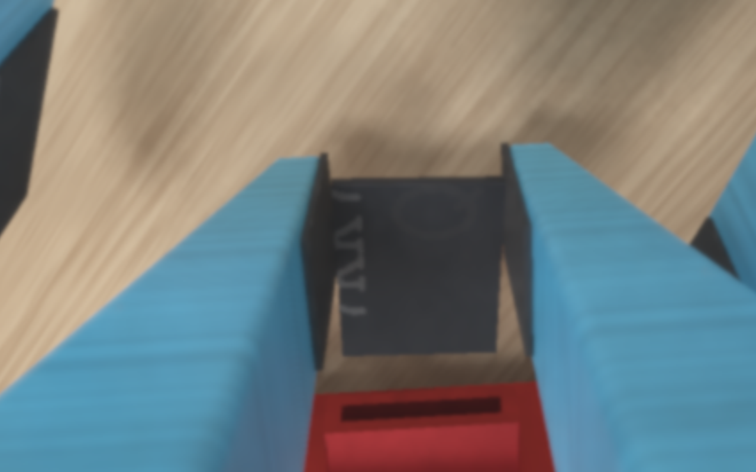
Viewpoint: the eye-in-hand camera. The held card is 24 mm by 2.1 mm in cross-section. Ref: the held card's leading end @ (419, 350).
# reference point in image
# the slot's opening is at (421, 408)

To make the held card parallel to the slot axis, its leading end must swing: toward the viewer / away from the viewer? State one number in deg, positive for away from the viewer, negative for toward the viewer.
-8
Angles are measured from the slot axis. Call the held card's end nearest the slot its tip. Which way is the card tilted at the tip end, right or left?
Left
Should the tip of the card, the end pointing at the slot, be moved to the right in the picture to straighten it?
Yes
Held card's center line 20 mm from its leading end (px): (419, 249)
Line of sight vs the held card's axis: 46 degrees
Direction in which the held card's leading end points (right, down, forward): [-0.02, 0.84, 0.54]
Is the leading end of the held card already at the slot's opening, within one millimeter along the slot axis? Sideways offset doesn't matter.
No
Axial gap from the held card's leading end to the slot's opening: 11.4 mm
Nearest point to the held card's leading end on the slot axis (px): (418, 351)
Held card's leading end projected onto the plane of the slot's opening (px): (422, 408)
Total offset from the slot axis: 0.2 mm
